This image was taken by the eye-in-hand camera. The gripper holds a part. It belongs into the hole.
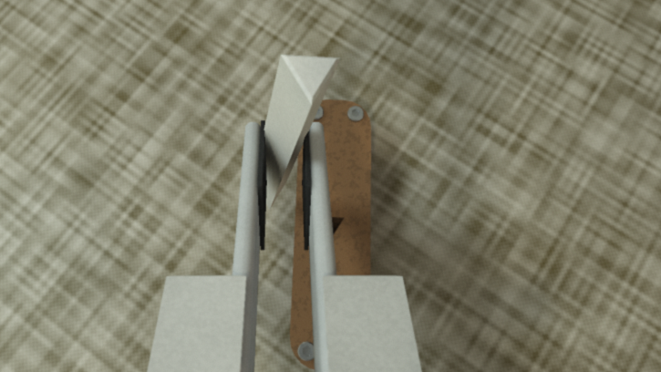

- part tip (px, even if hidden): (269, 190)
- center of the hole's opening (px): (327, 226)
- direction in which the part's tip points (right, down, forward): [-0.12, 0.28, 0.95]
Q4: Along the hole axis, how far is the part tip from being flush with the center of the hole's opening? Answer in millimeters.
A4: Can't tell exactly from nearly end-on: about 1 to 21 mm. A side view would help.
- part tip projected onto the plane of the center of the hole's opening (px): (271, 203)
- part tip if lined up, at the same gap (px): (331, 215)
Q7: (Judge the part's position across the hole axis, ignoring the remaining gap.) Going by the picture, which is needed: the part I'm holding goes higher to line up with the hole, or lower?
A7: lower
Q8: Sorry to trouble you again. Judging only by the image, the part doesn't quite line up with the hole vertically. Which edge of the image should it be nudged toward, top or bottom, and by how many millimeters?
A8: Bottom, 8 mm
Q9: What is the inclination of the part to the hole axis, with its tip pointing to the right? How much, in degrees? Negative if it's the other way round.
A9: -7.3
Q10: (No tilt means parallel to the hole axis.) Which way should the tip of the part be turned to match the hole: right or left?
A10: Right
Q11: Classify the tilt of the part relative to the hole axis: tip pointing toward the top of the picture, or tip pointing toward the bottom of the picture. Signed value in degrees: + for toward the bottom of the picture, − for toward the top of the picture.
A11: -0.4
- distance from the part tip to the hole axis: 20 mm
